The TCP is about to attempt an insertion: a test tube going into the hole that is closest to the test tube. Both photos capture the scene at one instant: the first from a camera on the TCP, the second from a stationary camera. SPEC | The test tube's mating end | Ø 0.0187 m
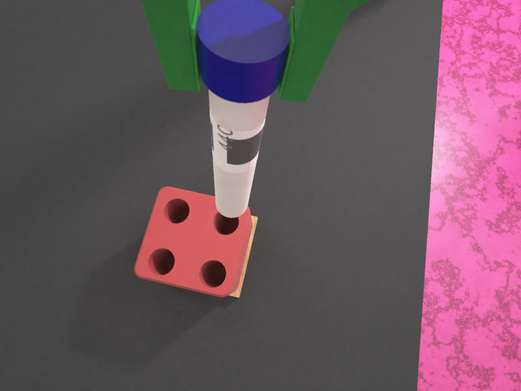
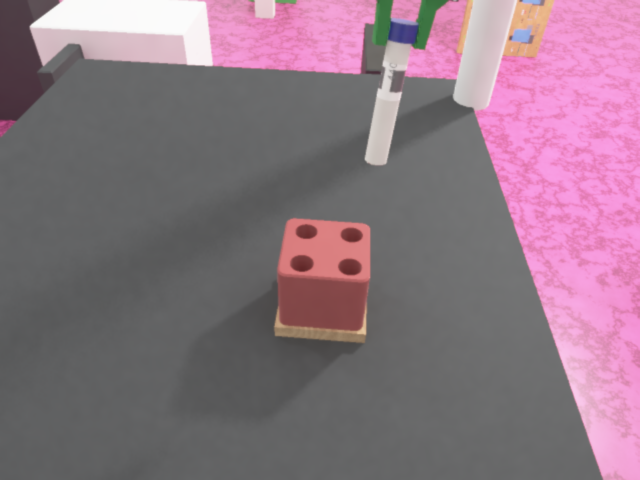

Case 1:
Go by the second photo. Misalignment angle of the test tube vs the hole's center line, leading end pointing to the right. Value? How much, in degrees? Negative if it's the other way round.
-4
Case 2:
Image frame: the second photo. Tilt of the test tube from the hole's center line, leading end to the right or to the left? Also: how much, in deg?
4° left
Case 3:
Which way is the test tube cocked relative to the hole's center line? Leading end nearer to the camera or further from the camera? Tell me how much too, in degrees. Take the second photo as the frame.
10° nearer
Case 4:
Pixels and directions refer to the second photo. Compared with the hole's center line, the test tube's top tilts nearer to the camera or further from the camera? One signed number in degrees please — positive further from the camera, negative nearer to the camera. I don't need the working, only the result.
10
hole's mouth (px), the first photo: (225, 221)
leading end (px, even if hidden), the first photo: (231, 203)
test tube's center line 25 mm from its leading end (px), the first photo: (233, 185)
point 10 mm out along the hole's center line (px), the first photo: (224, 219)
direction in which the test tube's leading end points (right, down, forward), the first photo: [-0.11, 0.39, 0.91]
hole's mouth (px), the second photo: (351, 234)
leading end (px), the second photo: (375, 161)
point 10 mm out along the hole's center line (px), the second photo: (352, 227)
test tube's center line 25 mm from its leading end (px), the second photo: (380, 134)
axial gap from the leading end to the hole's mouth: 87.4 mm
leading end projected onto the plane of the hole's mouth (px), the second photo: (366, 236)
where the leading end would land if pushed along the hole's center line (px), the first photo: (241, 226)
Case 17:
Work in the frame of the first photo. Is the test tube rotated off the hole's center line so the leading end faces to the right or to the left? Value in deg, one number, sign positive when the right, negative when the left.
-7
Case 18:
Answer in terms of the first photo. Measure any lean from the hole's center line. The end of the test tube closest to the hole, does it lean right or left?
It leans left.
